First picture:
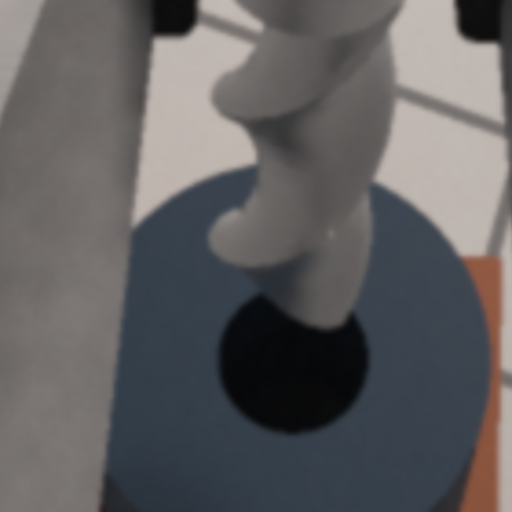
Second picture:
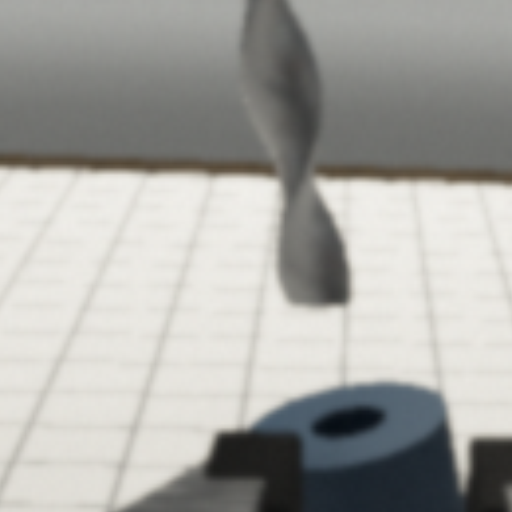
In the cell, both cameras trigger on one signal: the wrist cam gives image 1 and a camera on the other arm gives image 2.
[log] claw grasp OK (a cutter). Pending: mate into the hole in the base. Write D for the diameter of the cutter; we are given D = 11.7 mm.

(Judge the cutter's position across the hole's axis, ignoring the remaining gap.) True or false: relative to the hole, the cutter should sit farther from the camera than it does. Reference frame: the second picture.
False
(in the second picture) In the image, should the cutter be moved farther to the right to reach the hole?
Yes
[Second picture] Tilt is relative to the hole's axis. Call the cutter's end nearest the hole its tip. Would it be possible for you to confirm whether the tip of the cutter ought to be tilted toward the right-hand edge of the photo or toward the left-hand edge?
It ought to be tilted toward the right-hand edge.
